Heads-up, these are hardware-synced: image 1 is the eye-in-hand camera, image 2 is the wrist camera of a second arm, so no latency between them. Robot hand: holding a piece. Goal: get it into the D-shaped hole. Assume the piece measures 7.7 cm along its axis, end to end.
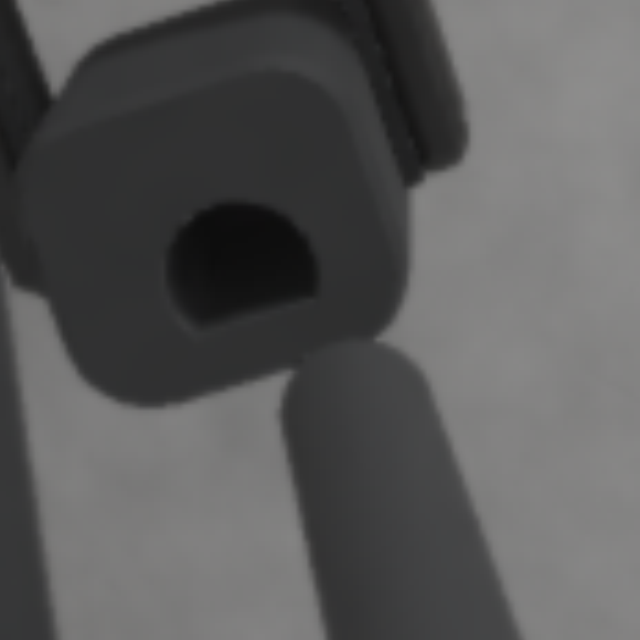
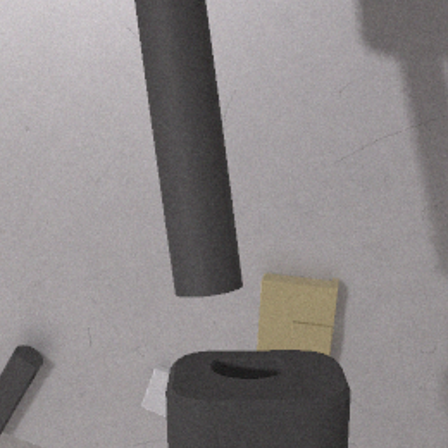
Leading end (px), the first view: (356, 412)
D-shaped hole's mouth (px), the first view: (240, 276)
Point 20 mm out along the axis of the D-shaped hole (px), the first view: (220, 358)
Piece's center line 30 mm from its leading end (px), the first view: (404, 579)
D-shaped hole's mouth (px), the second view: (248, 365)
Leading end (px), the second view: (209, 289)
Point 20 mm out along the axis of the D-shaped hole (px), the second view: (248, 243)
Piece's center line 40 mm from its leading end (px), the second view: (177, 53)
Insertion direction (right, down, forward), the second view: [0.01, 0.94, 0.35]
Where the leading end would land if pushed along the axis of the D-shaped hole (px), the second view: (209, 346)
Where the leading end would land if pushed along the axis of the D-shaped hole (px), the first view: (360, 368)

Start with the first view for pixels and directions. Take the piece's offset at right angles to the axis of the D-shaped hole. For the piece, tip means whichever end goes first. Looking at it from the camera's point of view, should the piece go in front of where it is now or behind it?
front

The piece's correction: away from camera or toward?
Toward the camera.

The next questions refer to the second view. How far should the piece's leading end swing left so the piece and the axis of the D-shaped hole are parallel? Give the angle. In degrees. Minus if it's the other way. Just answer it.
+7

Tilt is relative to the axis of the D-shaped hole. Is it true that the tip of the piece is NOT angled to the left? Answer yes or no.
yes

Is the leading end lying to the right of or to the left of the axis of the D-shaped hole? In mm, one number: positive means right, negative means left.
-6

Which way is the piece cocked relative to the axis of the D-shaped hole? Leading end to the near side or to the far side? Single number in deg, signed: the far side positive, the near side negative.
-4
